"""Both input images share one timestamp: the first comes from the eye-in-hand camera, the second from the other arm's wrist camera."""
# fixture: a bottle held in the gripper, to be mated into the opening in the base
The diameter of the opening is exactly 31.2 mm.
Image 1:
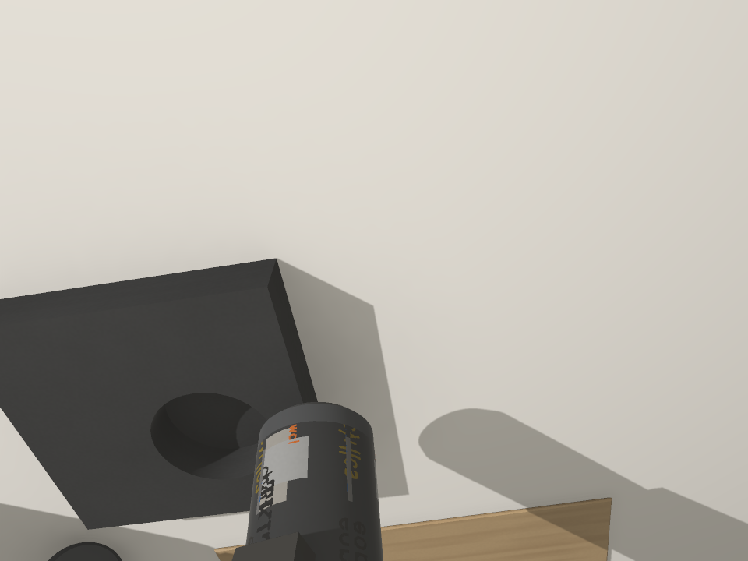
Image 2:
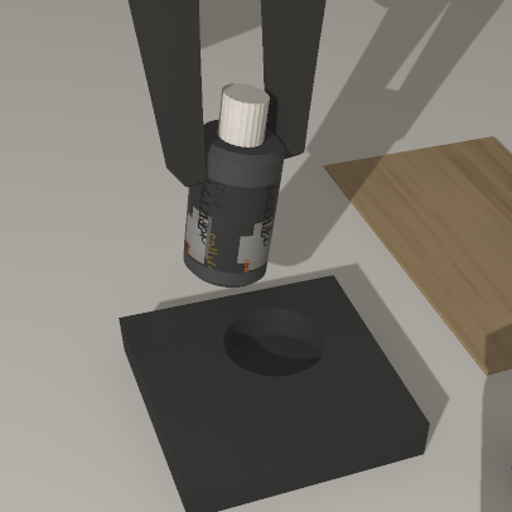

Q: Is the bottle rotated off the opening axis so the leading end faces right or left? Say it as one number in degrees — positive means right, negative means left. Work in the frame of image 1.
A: -5
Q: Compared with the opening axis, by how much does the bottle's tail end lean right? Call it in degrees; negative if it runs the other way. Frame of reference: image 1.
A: 5
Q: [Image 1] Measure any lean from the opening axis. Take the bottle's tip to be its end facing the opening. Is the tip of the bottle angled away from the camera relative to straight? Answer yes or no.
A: no
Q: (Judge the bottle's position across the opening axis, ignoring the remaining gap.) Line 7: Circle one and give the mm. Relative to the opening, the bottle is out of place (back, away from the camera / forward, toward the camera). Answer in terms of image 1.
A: Forward, toward the camera, 18 mm
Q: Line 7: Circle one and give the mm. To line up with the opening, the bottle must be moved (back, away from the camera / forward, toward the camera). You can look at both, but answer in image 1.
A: Back, away from the camera, 18 mm
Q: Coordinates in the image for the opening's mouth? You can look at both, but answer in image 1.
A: [213, 438]
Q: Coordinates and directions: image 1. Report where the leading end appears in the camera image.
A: [316, 431]
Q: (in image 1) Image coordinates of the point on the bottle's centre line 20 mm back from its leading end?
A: [315, 516]
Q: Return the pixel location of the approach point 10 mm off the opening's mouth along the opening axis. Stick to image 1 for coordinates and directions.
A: [202, 471]
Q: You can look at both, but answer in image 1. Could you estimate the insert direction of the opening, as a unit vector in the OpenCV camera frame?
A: [-0.02, -0.50, 0.86]
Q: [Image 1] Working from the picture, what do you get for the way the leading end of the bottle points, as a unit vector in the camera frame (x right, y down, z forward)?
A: [-0.07, -0.63, 0.77]
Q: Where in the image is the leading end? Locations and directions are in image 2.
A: [224, 267]
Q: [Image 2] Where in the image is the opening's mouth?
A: [274, 341]
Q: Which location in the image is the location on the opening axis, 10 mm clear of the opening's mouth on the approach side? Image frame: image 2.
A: [274, 315]
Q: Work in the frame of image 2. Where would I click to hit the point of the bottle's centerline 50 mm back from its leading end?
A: [244, 109]
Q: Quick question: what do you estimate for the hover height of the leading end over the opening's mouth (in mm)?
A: 8 mm
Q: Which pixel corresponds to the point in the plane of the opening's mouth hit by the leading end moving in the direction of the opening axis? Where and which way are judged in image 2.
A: [225, 288]
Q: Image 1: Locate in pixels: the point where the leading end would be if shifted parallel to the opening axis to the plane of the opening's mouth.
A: [319, 406]
